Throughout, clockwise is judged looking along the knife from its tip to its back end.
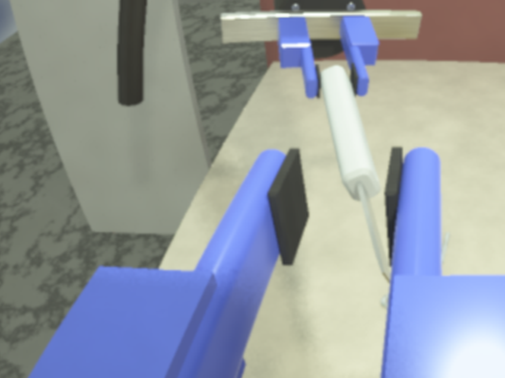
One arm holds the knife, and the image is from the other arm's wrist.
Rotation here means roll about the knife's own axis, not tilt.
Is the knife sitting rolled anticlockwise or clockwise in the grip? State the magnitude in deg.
26° anticlockwise

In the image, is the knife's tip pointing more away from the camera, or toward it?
toward
